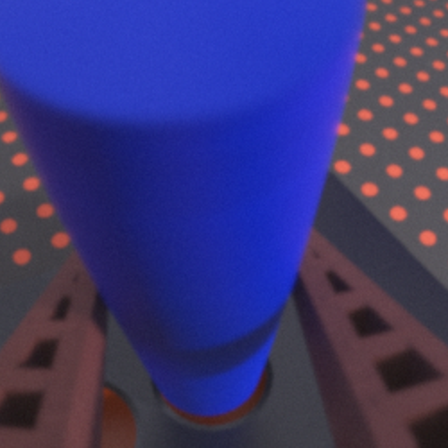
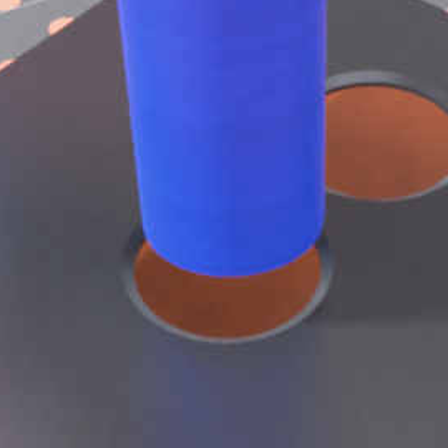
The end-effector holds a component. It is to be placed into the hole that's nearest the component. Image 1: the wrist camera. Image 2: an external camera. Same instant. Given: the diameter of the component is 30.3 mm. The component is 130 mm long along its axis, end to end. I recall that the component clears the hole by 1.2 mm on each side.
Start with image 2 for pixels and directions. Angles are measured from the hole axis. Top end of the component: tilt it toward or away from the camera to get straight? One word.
toward
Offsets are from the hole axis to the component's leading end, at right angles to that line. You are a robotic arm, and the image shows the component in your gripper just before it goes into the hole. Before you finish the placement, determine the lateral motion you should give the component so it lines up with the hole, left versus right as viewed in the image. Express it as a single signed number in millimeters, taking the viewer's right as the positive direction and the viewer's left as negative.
-1.3 mm
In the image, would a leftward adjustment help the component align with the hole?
Yes
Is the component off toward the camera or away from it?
away
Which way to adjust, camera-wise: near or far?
Near.
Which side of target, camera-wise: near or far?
Far.
